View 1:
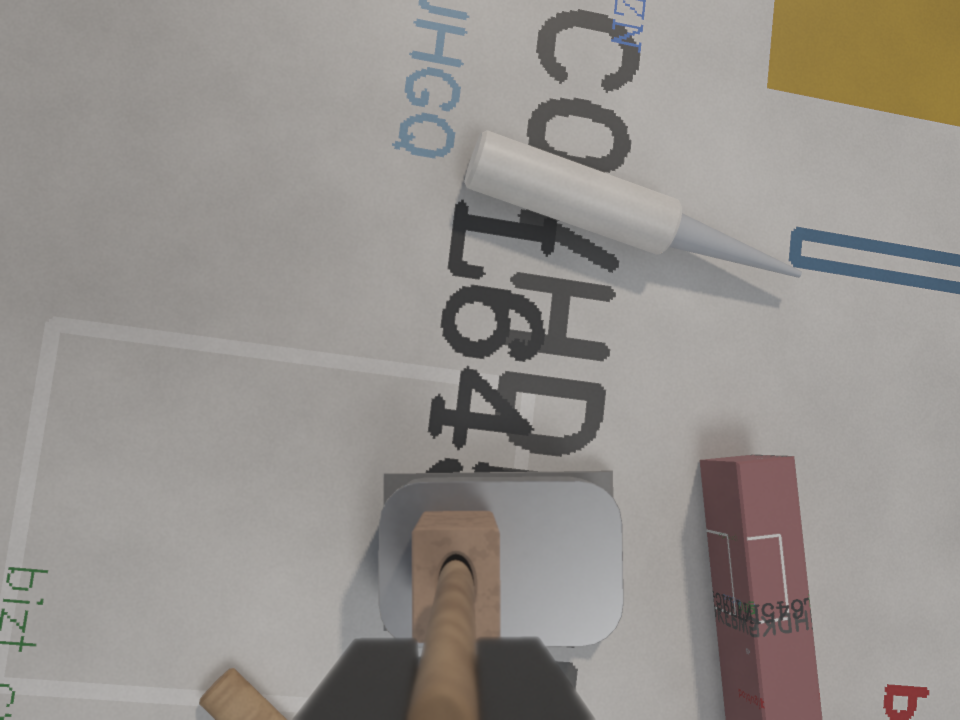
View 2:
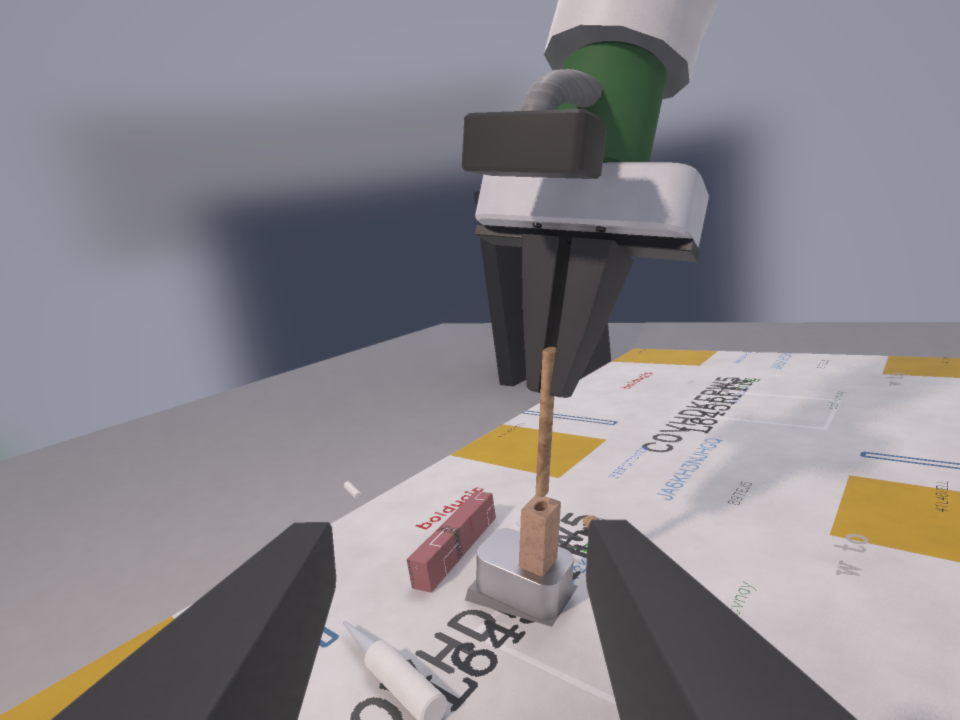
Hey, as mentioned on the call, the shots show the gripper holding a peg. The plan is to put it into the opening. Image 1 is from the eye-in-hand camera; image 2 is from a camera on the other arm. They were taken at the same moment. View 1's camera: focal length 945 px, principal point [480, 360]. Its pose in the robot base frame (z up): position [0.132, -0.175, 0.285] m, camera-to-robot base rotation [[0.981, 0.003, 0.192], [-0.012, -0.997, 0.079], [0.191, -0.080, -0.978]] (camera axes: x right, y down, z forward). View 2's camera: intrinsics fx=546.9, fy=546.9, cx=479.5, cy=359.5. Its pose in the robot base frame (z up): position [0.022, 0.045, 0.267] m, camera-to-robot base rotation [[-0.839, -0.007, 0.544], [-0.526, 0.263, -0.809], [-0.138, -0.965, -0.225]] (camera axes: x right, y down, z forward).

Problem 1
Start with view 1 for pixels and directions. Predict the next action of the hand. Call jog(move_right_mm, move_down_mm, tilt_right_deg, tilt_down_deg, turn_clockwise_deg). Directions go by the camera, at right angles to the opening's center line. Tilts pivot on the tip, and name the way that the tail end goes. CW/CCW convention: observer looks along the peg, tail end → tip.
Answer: jog(0.0, 0.0, 0, 0, 0)
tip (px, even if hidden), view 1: [455, 592]
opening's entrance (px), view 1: [456, 585]
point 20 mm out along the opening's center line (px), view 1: [454, 604]
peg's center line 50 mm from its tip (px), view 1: [449, 658]
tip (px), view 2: [542, 493]
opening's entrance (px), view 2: [541, 505]
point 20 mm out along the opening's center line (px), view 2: [543, 474]
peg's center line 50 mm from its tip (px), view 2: [546, 411]
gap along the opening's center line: 8 mm
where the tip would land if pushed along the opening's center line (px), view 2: [541, 505]
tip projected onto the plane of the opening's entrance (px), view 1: [456, 585]
